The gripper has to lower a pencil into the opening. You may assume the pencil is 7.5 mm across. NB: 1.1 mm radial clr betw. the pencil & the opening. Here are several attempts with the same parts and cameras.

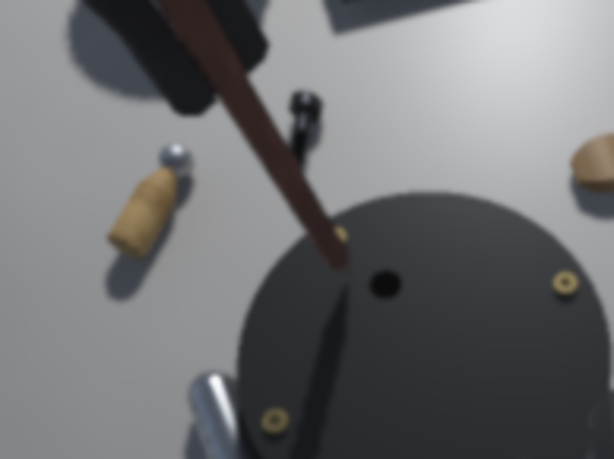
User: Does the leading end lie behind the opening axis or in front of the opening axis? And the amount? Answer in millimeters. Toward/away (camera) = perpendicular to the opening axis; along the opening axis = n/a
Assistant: behind, 5.7 mm
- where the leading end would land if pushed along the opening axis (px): [348, 277]
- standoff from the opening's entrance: 1.4 mm

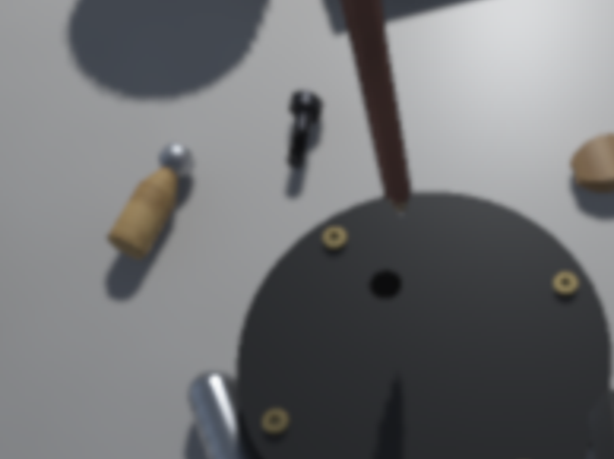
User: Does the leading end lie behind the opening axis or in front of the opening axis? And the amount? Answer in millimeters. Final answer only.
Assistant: behind, 5.7 mm
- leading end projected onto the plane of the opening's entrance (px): [411, 261]
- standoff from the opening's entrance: 24.6 mm

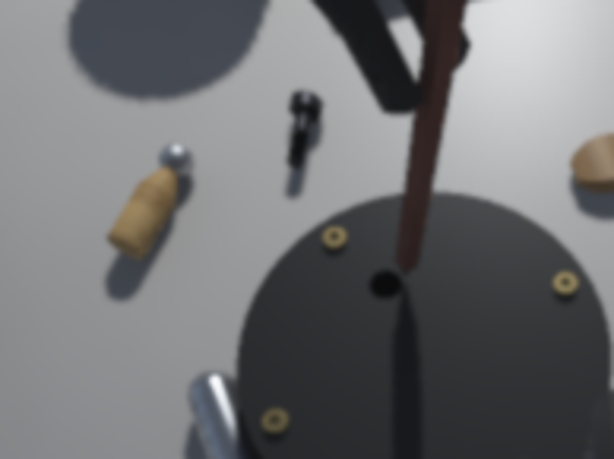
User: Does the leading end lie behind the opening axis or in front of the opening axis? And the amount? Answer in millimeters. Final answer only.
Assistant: behind, 0.7 mm
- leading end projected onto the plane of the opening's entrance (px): [405, 278]
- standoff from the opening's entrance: 1.1 mm

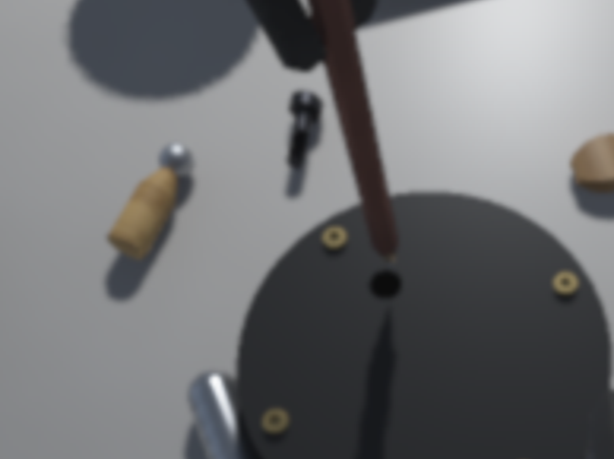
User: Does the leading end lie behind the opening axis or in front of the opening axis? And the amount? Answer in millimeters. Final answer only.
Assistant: behind, 1.9 mm
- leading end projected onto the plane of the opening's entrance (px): [393, 276]
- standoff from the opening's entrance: 7.3 mm

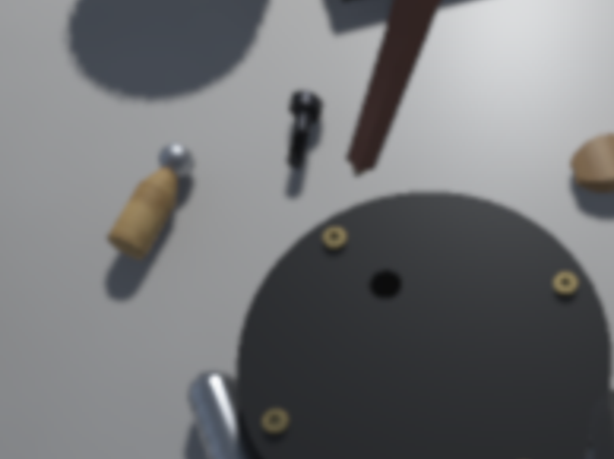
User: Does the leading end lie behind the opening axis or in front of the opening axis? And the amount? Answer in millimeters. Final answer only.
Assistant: in front, 3.7 mm
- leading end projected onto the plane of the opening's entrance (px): [387, 296]
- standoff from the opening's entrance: 58.5 mm

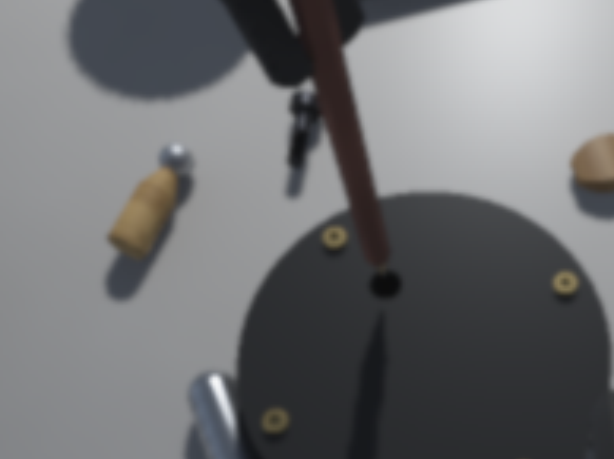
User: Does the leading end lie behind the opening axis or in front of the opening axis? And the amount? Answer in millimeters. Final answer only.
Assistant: 0.0 mm
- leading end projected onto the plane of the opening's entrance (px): [385, 284]
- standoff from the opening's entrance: 6.1 mm

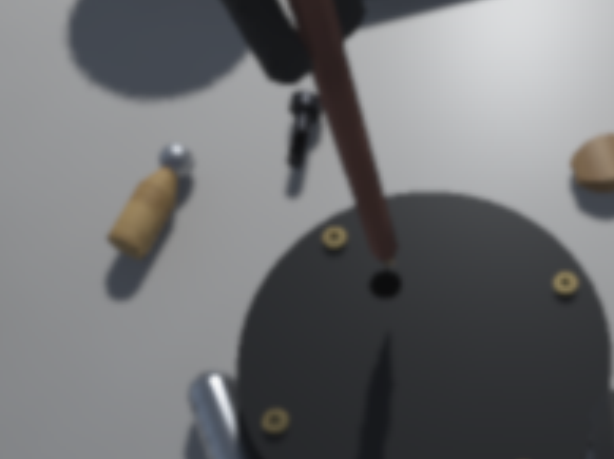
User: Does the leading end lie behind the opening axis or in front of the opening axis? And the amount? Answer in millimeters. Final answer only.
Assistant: in front, 1.2 mm
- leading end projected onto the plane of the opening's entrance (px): [394, 286]
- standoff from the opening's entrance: 10.5 mm

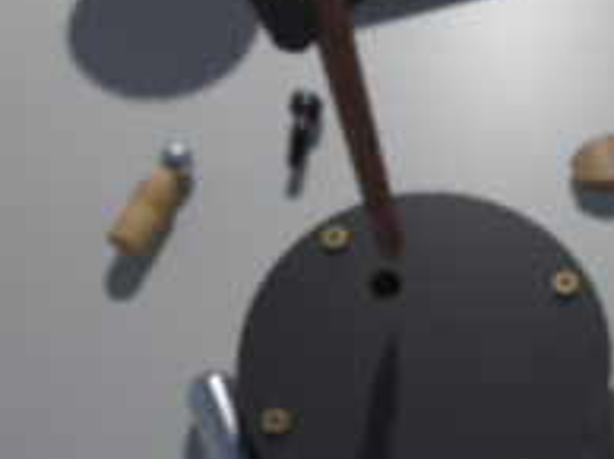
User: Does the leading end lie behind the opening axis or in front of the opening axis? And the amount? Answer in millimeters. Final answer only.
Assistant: in front, 1.4 mm
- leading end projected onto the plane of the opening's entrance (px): [400, 285]
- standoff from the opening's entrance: 10.7 mm
